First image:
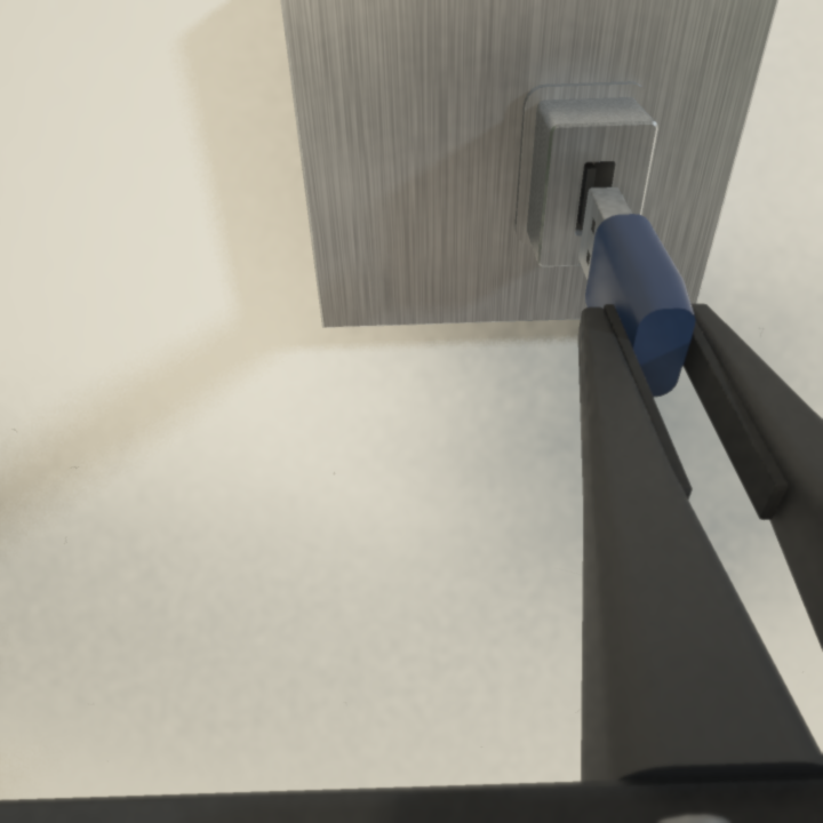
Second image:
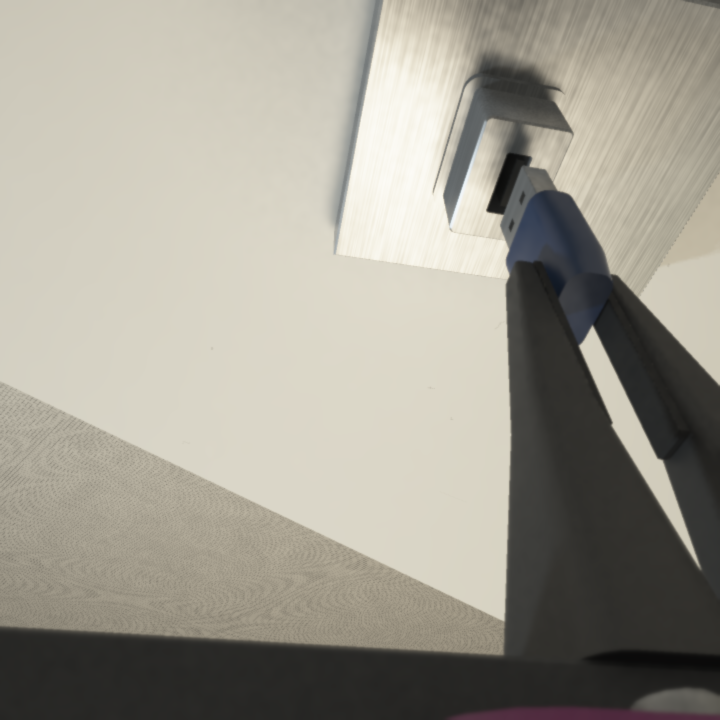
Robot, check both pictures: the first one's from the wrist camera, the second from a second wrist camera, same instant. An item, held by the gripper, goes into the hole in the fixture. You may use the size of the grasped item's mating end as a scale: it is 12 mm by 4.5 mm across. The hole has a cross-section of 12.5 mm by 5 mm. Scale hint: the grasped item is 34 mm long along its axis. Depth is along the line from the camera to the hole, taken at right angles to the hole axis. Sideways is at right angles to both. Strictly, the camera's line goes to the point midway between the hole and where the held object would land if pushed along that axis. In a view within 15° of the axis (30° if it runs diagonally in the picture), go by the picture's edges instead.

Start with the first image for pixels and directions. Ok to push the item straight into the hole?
No. Swing the item's back end 2 degrees toward the camera, pivoting on its tip. Shift the item 1 mm right and 1 mm toward the camera. Then push it straight in.

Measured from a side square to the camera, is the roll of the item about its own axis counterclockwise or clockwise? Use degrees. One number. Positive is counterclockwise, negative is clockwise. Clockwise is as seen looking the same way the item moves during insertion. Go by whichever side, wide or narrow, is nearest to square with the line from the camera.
-30
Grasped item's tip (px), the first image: [597, 223]
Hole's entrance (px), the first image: [594, 199]
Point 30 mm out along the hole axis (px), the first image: [646, 292]
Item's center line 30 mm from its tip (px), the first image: [650, 337]
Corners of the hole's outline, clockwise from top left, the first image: [584, 161], [616, 160], [604, 235], [574, 236]
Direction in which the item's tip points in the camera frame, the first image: [-0.02, -0.67, 0.74]
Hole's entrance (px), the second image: [508, 185]
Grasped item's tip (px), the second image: [521, 198]
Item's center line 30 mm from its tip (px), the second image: [567, 297]
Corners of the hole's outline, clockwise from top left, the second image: [507, 152], [533, 156], [509, 216], [485, 212]
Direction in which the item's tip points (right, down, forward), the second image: [-0.02, -0.67, 0.74]
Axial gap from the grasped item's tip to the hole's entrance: 7 mm
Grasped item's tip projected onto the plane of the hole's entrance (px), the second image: [515, 180]
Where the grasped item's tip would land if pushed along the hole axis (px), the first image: [588, 206]

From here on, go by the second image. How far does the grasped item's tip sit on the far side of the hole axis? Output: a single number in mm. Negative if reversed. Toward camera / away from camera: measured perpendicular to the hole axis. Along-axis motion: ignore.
0

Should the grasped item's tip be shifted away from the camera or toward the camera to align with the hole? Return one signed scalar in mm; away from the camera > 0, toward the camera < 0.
0
